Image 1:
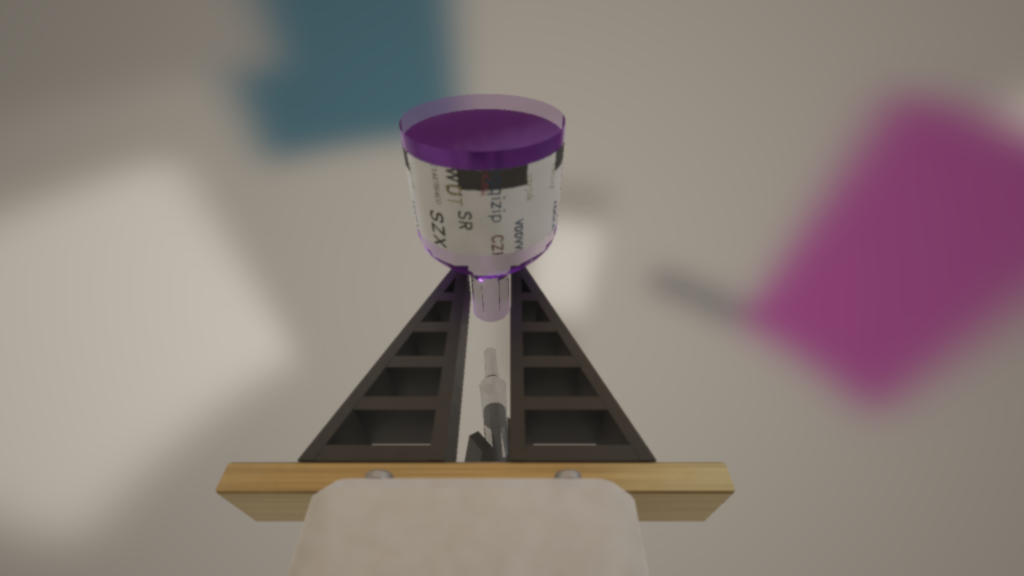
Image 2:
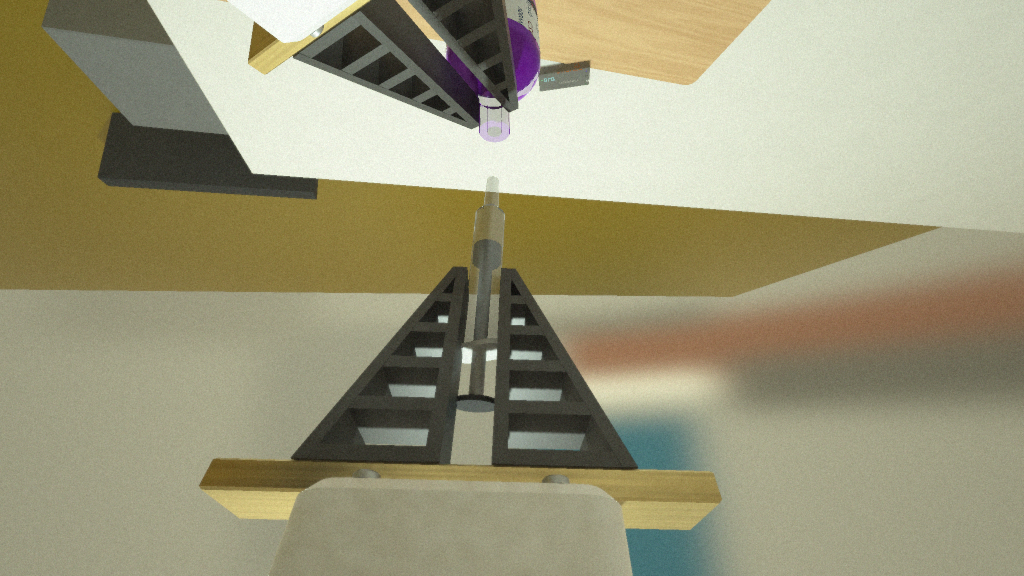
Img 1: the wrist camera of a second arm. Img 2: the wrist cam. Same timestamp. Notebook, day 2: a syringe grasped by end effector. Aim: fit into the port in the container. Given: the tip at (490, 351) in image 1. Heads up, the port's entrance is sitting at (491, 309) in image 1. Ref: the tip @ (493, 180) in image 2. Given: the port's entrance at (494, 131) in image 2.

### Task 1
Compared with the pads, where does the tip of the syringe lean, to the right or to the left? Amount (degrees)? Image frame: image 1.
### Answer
1° right
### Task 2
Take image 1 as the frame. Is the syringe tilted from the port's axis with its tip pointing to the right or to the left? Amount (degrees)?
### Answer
1° left
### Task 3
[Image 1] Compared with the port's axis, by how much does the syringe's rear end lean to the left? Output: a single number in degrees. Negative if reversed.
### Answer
-1
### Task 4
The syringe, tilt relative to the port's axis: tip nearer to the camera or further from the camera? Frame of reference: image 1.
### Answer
Further
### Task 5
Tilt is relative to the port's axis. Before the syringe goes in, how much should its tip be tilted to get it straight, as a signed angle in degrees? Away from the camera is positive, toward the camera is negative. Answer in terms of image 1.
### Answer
-11°
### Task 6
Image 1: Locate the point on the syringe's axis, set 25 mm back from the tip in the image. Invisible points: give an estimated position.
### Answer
(493, 400)
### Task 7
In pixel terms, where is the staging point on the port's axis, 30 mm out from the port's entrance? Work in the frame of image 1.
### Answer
(494, 365)
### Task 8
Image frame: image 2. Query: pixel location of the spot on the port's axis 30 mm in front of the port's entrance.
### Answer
(495, 198)
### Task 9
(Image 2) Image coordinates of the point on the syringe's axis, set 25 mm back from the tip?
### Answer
(488, 233)
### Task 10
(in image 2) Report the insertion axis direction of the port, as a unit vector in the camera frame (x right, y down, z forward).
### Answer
[-0.03, -0.93, 0.35]
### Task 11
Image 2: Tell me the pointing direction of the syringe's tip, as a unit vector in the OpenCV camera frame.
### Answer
[0.03, -0.86, 0.51]
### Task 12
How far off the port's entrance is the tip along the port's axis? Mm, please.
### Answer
21.7 mm
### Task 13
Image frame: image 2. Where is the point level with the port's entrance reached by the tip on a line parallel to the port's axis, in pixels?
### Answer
(492, 133)
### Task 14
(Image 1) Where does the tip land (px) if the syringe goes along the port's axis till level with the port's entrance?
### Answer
(487, 308)
